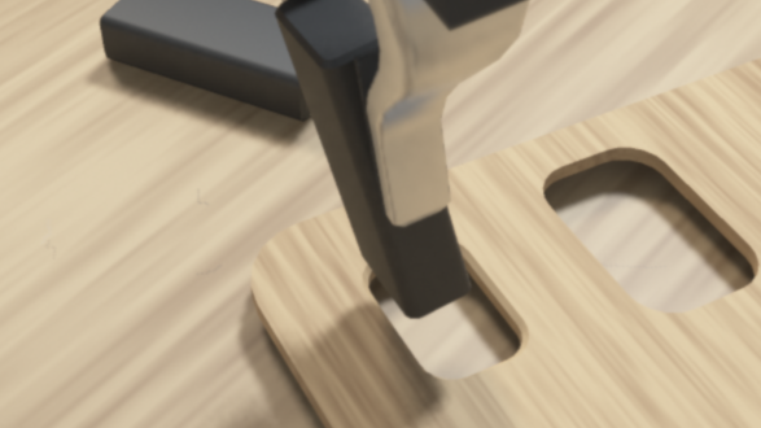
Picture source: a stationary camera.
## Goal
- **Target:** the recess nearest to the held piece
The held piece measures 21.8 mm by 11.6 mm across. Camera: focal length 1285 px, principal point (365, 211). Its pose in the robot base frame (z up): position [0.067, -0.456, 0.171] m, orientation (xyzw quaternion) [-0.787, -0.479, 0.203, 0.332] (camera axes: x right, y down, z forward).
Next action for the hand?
Swing the held piece's rear end 15° right and 4° closer to the camera, pivoting on its tip. Turn it 3° counterclockwise, as seen from its rear end. Move the held piece 4.9 mm right and 2.6 mm farther from the camera. Then slide it straight in.
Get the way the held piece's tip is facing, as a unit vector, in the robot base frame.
[0.19, 0.19, -0.96]
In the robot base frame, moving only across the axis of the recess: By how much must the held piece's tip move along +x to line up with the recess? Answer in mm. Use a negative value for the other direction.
0.4
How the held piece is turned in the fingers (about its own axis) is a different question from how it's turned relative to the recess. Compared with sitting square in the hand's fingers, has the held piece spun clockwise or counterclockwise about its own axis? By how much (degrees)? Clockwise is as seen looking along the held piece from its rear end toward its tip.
1° counterclockwise
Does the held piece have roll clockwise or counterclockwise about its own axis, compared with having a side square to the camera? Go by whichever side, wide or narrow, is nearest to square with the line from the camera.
Counterclockwise
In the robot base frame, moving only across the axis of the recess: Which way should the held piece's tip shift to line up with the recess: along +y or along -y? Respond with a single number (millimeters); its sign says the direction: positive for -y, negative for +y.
-5.5
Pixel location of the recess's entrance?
(443, 305)
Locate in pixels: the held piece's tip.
(415, 272)
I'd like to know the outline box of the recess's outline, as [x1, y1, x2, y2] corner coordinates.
[367, 242, 523, 374]
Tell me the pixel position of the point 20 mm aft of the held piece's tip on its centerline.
(384, 179)
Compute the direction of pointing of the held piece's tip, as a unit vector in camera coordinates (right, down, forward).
[0.26, 0.74, 0.62]
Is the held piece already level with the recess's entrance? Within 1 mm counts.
No
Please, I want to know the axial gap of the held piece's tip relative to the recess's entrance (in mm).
10.4
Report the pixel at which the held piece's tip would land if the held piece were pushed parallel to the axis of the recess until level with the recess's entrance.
(413, 315)
